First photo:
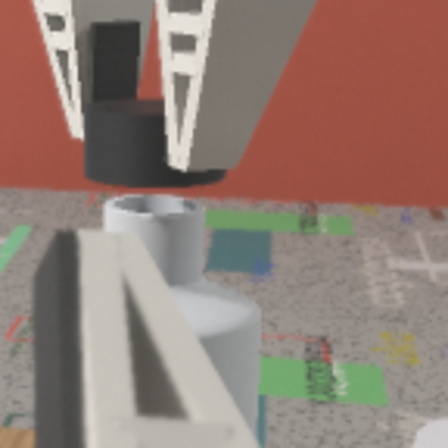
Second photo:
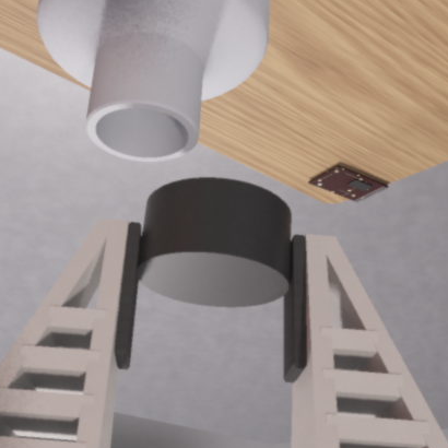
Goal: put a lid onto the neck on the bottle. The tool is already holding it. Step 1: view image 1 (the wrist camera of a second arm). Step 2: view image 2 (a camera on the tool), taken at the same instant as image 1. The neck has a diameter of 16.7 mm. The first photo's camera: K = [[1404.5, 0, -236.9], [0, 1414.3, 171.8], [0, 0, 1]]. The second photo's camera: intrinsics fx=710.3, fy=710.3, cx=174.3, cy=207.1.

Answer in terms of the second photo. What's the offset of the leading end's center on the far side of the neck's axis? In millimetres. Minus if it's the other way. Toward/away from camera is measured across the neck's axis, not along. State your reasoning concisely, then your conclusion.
The second photo: leading end at (218, 211), neck at (141, 134)
The first photo: leading end at (154, 177), neck at (154, 204)
Let g be the gap along the axis, d the offset away from the second photo's camera, and s the offset to the right in the second photo
s ≈ 12.3 mm
In the second photo it looks 10.2 mm out along the axis: 0.85 g + 0.52 d - 0.04 s = 10.2
In the first photo it looks -0.1 mm across the axis (right is positive): -0.85 d + 0.53 s = -0.1
Solving: g = 7.8 mm, d = 7.8 mm
So: 7.8
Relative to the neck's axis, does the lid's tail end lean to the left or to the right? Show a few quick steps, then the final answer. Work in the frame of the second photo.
Leading end at (218, 211)
10 mm back along its center line: (212, 273)
If it were straight, that would be at (215, 273)
The difference has a component of 2.5 px to the left
At about 6.9 px/mm, that's 2.5 / 6.9 = 0.4 mm
Its tail end leans asin(0.4 / 10) = 2° that way, so its leading end points to the right
So: Left
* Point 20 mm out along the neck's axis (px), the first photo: (157, 88)
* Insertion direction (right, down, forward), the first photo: [0.02, 0.98, 0.19]
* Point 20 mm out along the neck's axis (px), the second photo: (127, 261)
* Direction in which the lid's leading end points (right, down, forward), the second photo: [0.11, -0.89, 0.44]
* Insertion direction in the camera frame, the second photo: [0.07, -0.90, 0.44]
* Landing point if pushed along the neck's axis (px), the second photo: (220, 166)
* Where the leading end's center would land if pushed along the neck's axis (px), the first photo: (152, 224)
